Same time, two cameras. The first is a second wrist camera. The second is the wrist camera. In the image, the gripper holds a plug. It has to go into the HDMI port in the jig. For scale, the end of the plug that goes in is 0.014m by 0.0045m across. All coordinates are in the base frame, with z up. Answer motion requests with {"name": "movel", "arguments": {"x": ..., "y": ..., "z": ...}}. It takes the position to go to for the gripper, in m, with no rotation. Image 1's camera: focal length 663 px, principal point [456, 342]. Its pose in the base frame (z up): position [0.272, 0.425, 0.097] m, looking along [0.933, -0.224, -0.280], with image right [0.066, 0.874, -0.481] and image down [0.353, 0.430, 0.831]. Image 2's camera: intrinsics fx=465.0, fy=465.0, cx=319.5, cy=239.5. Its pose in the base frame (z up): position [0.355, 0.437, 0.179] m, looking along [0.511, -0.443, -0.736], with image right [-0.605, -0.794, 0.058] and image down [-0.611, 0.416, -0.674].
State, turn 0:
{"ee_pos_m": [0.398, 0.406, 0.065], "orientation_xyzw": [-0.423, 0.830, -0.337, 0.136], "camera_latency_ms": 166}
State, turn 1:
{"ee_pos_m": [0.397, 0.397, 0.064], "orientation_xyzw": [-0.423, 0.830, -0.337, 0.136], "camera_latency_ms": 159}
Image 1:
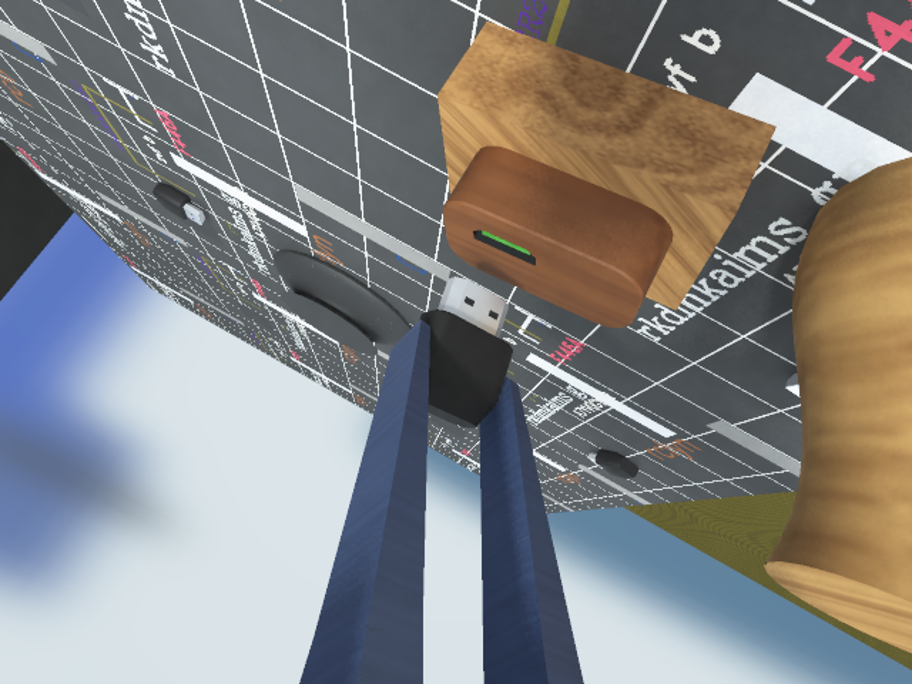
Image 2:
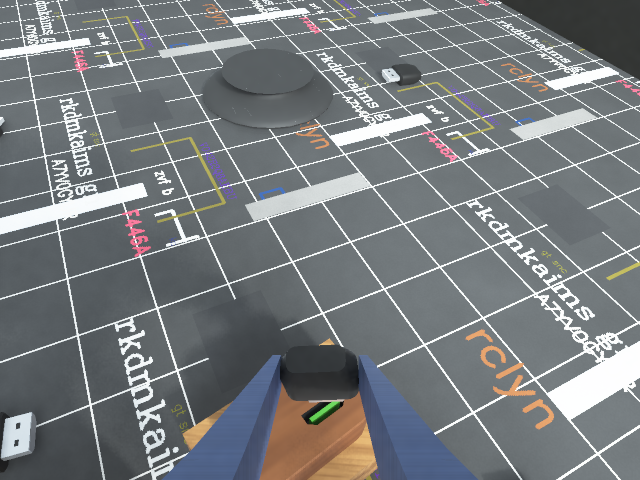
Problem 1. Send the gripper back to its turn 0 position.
{"name": "movel", "arguments": {"x": 0.398, "y": 0.406, "z": 0.065}}
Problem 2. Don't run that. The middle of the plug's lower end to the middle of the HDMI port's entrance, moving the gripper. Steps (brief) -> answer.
Now at [0.397, 0.397, 0.064]
Move by [0.000, -0.001, -0.012]
x: 0.397 + 0.000 = 0.397
y: 0.397 - 0.001 = 0.396
z: 0.064 - 0.012 = 0.052
Answer: {"name": "movel", "arguments": {"x": 0.397, "y": 0.396, "z": 0.052}}
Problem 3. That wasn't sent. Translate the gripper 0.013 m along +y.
{"name": "movel", "arguments": {"x": 0.397, "y": 0.410, "z": 0.064}}
